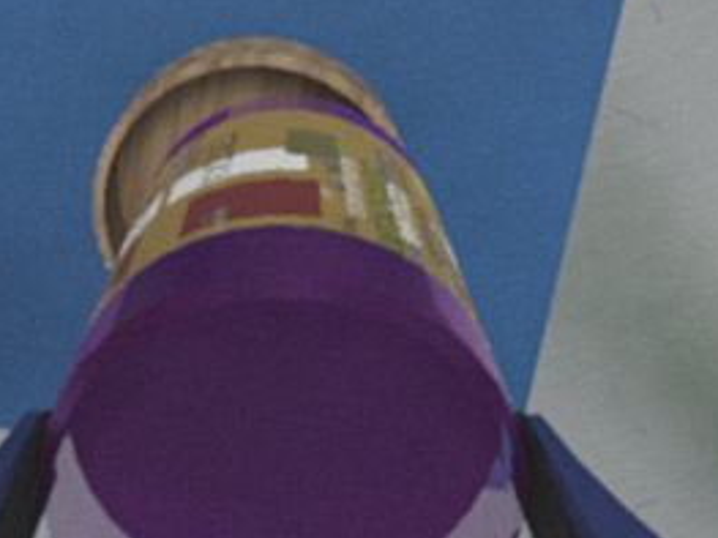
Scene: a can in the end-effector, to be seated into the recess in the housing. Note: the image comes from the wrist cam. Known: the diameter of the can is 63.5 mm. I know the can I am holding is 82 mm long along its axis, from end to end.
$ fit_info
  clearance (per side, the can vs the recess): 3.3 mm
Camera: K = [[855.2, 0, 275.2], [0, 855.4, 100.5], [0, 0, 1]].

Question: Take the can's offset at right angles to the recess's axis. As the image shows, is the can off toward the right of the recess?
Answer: Yes
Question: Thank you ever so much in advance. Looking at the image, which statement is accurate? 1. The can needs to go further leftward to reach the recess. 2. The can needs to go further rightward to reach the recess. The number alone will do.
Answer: 1
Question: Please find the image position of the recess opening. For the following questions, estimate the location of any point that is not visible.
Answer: [254, 213]
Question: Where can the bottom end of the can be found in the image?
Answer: [287, 231]
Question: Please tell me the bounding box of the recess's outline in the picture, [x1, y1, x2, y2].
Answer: [103, 65, 404, 348]
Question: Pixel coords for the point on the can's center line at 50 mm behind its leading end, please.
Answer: [285, 361]
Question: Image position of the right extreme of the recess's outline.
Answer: [404, 218]
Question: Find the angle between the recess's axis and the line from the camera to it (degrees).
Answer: 22 deg
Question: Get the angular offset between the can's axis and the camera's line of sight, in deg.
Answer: 25 deg
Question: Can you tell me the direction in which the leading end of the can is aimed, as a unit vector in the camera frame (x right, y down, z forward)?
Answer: [0.02, -0.28, 0.96]
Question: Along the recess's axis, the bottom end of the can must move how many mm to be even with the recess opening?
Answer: 10.4 mm
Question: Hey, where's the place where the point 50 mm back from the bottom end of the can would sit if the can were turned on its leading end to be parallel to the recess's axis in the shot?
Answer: [289, 353]
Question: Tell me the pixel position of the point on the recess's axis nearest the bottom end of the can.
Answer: [252, 230]
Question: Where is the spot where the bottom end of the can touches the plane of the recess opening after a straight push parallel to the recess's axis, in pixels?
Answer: [287, 214]
